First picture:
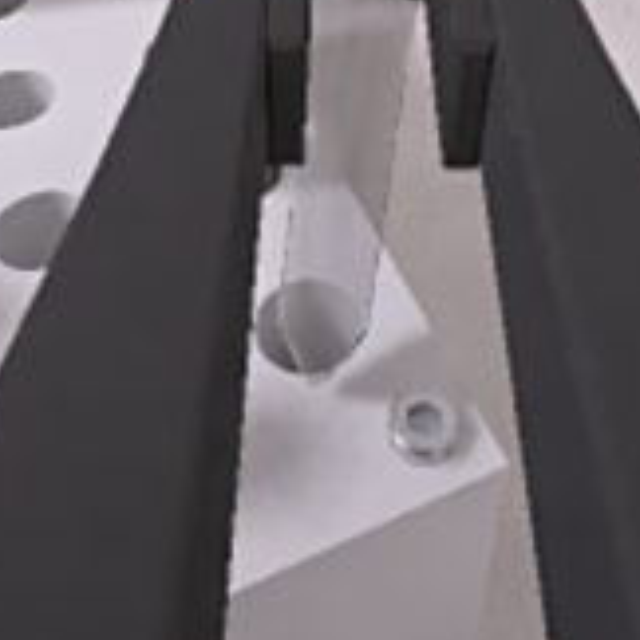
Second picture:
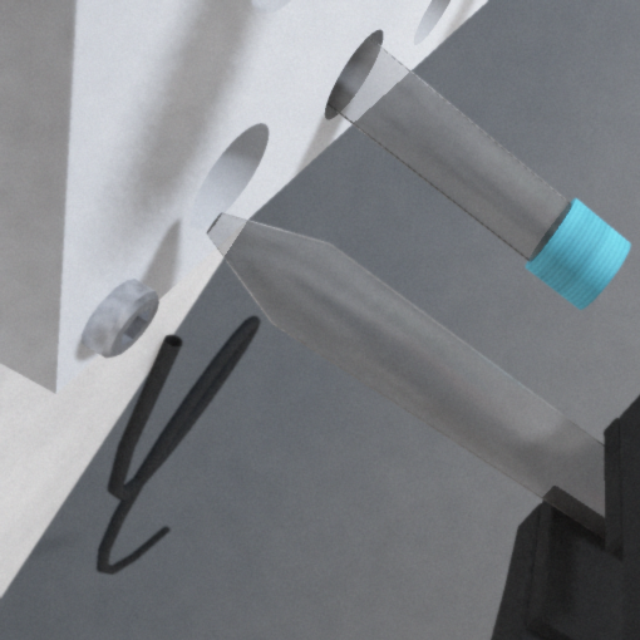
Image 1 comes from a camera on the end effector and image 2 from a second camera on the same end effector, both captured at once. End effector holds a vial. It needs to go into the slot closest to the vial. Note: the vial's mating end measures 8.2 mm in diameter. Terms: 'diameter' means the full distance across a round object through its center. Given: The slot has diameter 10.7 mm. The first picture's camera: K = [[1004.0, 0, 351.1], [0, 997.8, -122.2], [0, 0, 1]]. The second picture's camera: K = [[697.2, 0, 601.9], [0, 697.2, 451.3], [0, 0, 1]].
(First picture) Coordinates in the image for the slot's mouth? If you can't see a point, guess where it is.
[308, 325]

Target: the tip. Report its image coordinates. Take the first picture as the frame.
[315, 377]

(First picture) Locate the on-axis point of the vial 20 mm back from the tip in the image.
[338, 202]

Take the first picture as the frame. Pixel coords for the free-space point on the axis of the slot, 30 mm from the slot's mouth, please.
[310, 95]

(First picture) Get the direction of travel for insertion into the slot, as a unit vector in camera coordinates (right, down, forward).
[-0.03, 0.86, 0.50]

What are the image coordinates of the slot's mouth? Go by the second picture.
[231, 177]

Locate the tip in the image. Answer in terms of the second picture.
[214, 223]

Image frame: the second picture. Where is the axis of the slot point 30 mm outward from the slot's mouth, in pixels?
[519, 381]

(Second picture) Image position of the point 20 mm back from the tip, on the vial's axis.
[428, 371]

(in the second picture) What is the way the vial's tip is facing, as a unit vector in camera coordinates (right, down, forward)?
[-0.72, -0.52, -0.46]

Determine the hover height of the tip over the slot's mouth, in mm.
2.5

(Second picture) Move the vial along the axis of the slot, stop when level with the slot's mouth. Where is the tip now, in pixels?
[183, 202]

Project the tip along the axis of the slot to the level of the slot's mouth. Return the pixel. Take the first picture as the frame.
[315, 393]

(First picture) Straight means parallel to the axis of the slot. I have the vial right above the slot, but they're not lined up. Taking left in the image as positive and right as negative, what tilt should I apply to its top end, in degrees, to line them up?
4.6°

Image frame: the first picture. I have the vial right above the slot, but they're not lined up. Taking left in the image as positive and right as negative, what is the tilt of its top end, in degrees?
-4.6°

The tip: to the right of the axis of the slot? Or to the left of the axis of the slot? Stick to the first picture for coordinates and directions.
Right

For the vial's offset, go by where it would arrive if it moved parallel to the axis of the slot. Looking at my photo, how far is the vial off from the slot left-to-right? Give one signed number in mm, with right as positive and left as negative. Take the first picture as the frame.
+0.8 mm

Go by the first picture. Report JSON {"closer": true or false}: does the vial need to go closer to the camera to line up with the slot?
{"closer": false}

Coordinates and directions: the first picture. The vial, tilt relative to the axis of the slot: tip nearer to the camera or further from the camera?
Nearer

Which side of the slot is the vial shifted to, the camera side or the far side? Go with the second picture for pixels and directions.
The camera side, 6.0 mm.

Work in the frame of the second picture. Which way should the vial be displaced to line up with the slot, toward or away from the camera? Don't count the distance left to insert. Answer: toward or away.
away
